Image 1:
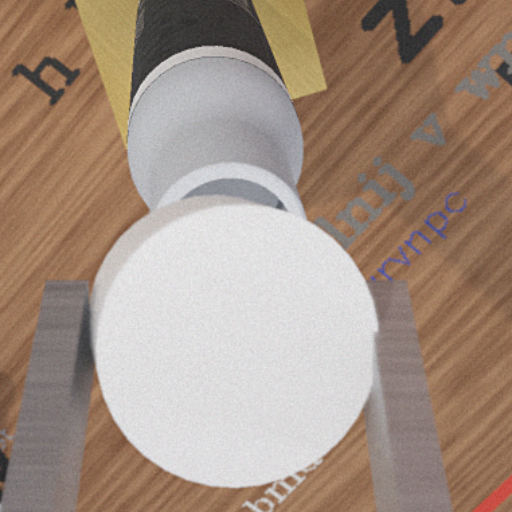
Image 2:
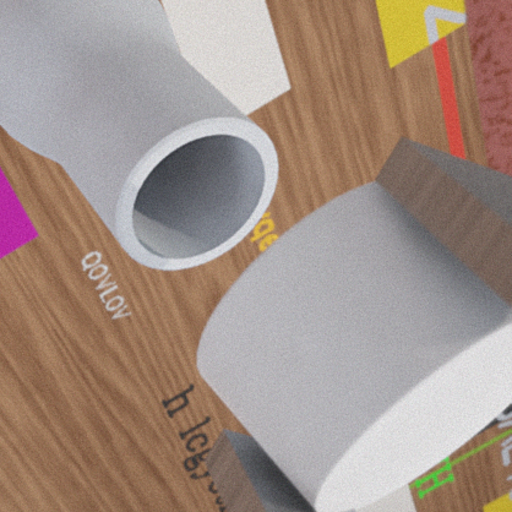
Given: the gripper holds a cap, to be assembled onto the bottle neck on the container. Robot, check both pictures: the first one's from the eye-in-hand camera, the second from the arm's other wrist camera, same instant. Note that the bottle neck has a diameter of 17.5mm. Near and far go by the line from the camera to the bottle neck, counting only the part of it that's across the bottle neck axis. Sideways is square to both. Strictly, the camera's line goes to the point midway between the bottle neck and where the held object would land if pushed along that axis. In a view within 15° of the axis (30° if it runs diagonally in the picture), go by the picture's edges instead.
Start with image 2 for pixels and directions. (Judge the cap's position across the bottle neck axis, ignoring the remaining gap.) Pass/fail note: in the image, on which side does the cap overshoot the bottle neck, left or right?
Right
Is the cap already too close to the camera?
Yes
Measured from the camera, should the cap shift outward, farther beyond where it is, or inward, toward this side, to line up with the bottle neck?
Outward
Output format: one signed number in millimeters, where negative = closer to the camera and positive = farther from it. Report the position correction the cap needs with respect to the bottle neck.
1.7
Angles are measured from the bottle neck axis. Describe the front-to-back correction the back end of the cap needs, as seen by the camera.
Leaning toward the camera
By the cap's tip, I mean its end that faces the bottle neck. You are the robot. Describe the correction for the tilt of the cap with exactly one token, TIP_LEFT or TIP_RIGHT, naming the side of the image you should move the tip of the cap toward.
TIP_RIGHT
